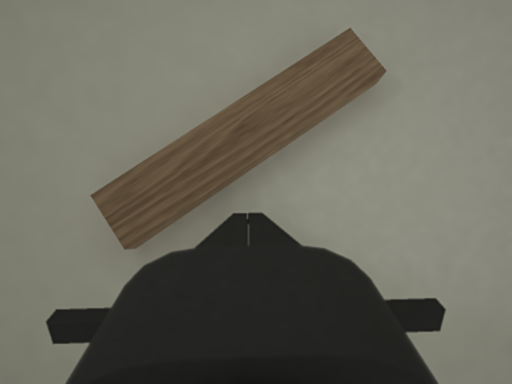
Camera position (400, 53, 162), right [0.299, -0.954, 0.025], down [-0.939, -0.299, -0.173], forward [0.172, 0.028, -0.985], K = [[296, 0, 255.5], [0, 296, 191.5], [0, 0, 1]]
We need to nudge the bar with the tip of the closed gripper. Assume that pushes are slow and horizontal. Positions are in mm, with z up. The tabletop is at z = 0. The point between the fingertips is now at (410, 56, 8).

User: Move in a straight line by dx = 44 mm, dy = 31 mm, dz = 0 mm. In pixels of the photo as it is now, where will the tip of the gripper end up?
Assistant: (218, 129)

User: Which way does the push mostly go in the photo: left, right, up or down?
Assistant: up

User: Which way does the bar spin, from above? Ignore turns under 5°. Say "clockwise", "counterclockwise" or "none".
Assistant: clockwise

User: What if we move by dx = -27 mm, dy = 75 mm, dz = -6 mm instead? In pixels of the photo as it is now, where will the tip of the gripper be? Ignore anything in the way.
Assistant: (97, 231)
